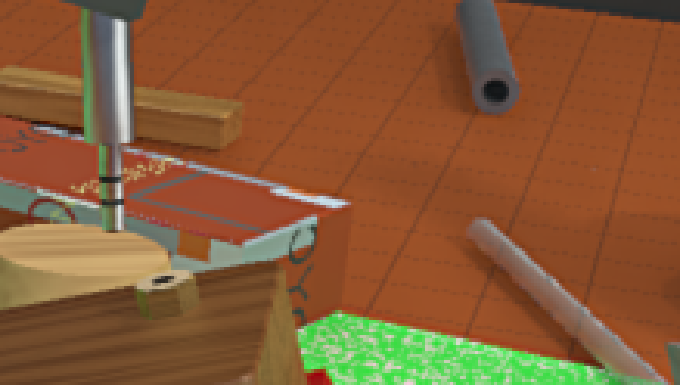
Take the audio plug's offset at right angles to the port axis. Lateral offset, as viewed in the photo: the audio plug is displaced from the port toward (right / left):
Left
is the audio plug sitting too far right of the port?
no
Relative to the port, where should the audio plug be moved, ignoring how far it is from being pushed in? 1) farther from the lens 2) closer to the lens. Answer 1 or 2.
1
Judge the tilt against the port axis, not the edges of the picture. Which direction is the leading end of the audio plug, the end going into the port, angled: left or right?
left
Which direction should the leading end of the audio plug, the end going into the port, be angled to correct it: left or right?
right
